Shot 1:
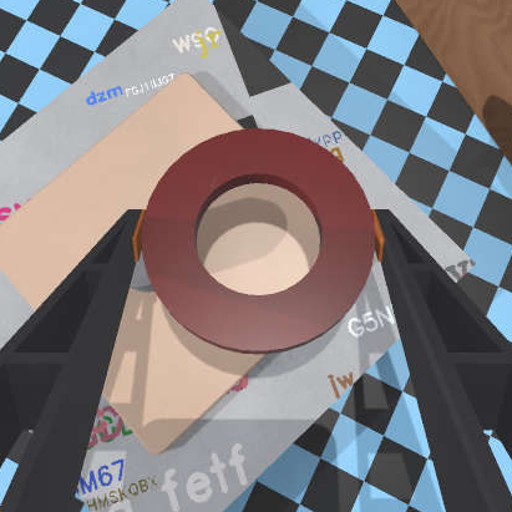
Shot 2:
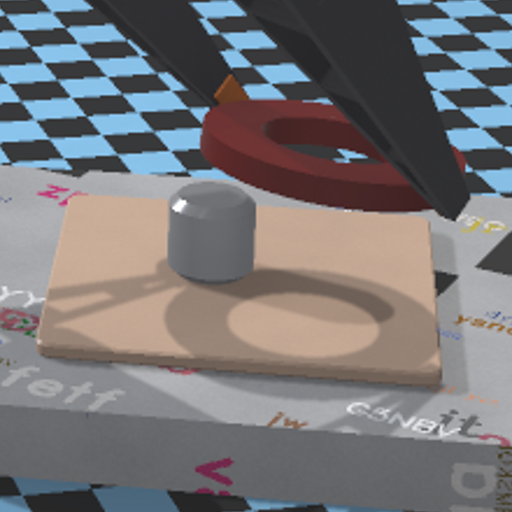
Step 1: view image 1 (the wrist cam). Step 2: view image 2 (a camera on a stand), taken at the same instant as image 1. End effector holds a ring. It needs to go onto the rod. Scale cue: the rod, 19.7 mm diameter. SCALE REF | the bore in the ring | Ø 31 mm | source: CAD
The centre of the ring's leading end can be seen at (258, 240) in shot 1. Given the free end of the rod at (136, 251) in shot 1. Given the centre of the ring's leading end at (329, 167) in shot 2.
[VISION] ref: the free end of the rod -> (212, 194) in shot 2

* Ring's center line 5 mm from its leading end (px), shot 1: (258, 233)
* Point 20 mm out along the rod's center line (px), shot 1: (119, 238)
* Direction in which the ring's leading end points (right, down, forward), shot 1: [0.00, 0.36, 0.93]
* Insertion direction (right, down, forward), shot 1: [0.03, 0.24, 0.97]
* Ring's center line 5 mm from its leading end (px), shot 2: (332, 145)
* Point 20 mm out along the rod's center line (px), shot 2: (215, 113)
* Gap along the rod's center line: 17.9 mm
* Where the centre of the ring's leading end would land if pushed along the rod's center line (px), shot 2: (325, 243)
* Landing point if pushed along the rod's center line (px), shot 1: (260, 251)

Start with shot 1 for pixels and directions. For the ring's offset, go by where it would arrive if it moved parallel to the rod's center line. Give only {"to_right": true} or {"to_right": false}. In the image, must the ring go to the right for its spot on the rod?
{"to_right": false}

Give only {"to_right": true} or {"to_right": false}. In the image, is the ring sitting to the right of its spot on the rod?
{"to_right": true}

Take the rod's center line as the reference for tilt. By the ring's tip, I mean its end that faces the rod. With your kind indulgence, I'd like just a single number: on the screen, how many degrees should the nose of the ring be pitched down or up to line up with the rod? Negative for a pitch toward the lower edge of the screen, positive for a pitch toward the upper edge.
+8°

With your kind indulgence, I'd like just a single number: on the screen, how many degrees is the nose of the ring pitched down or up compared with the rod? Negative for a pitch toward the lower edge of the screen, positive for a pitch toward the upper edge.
-8°

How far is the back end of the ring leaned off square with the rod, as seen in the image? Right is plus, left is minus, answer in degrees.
2°

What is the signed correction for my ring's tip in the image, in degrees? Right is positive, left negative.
2°

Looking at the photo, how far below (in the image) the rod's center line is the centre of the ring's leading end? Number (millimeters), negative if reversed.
+0.2

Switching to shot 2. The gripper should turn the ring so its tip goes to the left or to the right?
So the tip goes to the right.

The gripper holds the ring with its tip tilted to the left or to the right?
The tip is tilted to the left.
